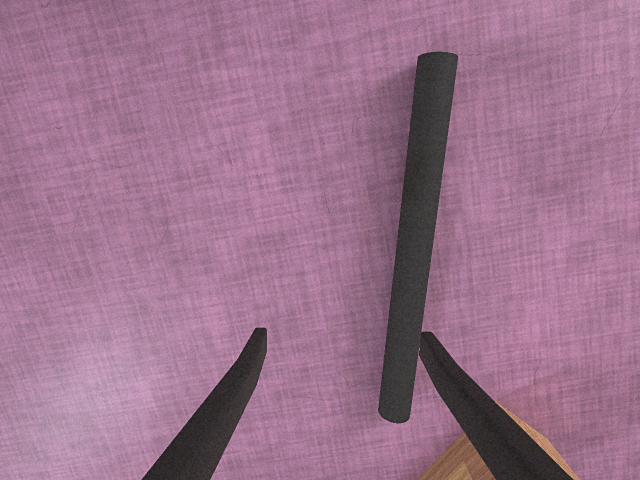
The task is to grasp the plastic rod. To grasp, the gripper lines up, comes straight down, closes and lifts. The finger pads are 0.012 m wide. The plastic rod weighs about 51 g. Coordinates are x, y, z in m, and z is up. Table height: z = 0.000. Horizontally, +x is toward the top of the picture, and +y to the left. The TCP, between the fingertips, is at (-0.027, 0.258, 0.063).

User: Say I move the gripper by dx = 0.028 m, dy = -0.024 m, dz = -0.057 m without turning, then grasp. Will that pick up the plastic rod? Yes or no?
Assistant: Yes
